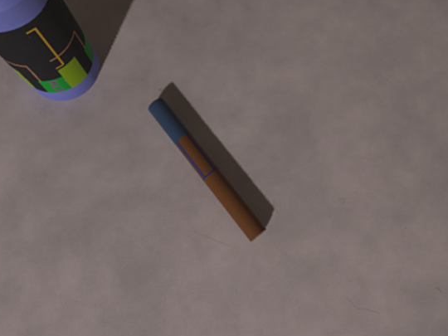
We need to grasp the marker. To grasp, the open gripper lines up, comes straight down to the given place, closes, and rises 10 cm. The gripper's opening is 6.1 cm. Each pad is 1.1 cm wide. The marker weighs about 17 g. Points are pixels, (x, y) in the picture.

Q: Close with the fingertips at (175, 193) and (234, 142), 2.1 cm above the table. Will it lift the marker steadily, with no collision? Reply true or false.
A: false
